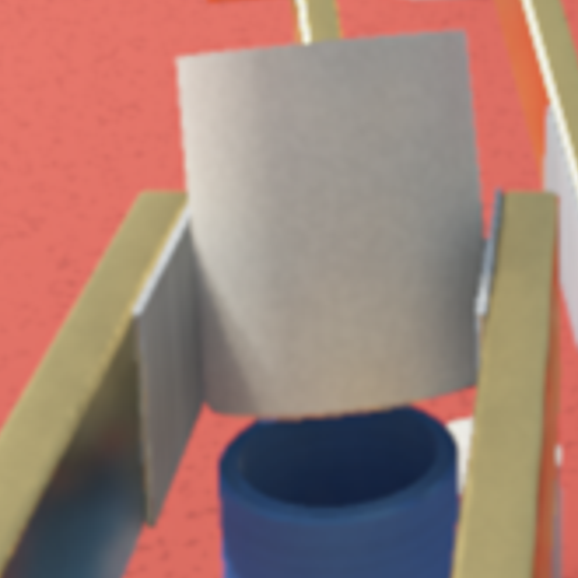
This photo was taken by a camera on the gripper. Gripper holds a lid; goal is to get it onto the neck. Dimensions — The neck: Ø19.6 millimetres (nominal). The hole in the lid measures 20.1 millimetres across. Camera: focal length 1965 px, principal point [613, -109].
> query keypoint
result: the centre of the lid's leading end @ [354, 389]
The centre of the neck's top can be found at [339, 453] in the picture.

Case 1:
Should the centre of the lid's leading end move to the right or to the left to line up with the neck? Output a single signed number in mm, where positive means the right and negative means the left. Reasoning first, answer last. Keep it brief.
Bottom at [354, 389], neck at [339, 453]
Gap along the axis ≈ 5.3 mm
Pushed straight on, it lands at [356, 449]
Its miss has a component of 17.4 px to the right
Scale that way ≈ 12.44 px/mm
Offset = 17.4 / 12.44 = 1.4 mm
So: -1.4

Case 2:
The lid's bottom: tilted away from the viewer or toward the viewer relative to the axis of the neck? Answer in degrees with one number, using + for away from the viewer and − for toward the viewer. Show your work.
If it were straight, the lid would be seen about 62° from end-on
It's seen about 82° from end-on
Its top leans 82 - 62 = 20° away from the viewer, so its bottom points toward the viewer
So: -20

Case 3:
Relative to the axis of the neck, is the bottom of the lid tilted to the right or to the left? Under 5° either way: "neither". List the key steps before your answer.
Bottom at [354, 389]
20 mm back along its center line: [332, 141]
If it were straight, that would be at [345, 158]
The difference has a component of 13.0 px to the left
At about 12.64 px/mm, that's 13.0 / 12.64 = 1.0 mm
Its top leans asin(1.0 / 20) = 3° that way, so its bottom points to the right
So: neither
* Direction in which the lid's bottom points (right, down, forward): [0.10, 0.99, -0.09]
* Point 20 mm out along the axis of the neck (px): [330, 225]
